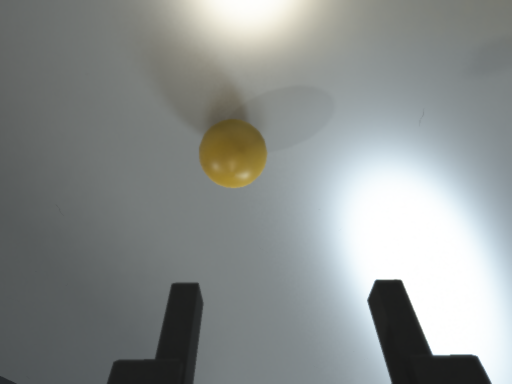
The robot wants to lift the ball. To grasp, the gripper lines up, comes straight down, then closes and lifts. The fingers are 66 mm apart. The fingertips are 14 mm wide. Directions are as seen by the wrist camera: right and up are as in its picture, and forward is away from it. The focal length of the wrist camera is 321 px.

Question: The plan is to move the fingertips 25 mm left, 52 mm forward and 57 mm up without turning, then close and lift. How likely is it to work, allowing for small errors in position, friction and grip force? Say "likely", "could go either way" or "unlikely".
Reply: could go either way

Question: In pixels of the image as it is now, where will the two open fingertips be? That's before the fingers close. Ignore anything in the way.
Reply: (172, 158) and (291, 156)

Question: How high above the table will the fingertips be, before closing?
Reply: 24 mm

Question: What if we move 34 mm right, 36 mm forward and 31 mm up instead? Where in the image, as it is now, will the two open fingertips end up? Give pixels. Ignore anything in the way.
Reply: (280, 206) and (411, 204)

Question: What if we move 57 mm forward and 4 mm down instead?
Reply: (218, 266) and (334, 264)

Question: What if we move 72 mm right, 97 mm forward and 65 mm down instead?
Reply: (328, 341) and (423, 339)

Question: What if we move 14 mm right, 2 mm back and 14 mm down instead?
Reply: (235, 328) and (406, 325)

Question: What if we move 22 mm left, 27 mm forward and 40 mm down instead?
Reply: (164, 357) and (303, 355)

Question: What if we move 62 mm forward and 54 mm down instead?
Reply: (219, 350) and (332, 348)

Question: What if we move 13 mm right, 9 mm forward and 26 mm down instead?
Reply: (236, 346) and (394, 343)

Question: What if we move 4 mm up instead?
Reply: (201, 279) and (369, 276)
